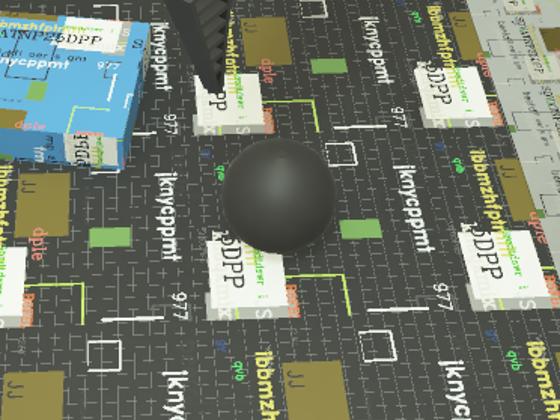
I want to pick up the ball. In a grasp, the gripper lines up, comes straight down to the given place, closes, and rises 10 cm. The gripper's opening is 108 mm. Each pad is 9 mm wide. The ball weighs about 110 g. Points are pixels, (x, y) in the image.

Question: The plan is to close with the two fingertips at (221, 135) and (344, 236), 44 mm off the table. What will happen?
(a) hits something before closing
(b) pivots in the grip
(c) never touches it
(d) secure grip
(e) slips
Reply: d
